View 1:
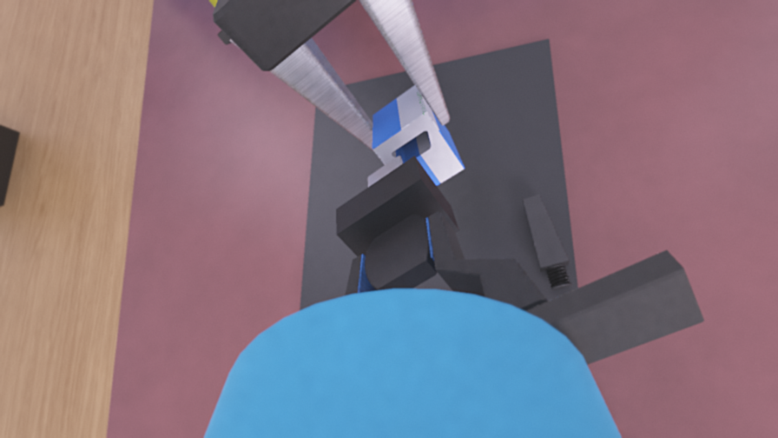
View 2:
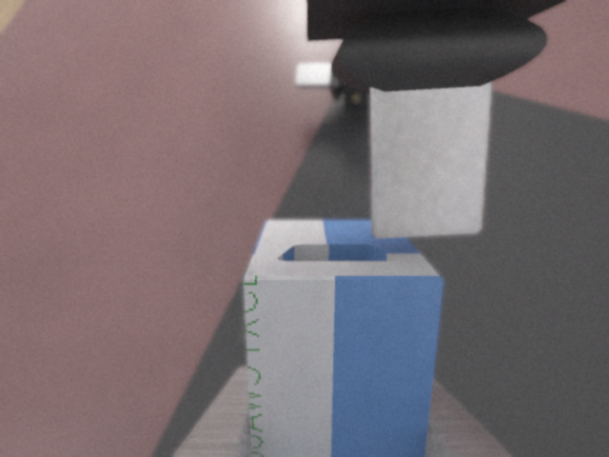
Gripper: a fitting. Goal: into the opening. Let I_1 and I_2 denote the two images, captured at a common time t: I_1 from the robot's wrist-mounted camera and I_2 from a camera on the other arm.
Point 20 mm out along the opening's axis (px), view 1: (416, 166)
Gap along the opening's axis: 3.9 mm
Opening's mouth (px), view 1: (413, 149)
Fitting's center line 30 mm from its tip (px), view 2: (425, 55)
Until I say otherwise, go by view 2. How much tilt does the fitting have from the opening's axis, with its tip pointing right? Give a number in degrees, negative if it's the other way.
+3
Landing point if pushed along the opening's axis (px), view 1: (387, 168)
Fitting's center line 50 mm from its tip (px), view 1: (397, 225)
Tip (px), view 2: (420, 230)
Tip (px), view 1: (388, 172)
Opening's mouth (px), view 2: (334, 252)
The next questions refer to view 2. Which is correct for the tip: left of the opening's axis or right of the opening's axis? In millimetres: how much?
Right, 15.5 mm
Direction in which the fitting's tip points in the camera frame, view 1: [-0.07, -0.51, 0.86]
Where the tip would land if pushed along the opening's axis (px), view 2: (419, 250)
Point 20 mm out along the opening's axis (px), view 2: (337, 141)
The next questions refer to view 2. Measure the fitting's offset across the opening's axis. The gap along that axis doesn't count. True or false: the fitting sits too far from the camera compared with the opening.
True
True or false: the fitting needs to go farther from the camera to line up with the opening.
False
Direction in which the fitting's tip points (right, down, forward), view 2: [0.05, 0.96, 0.27]
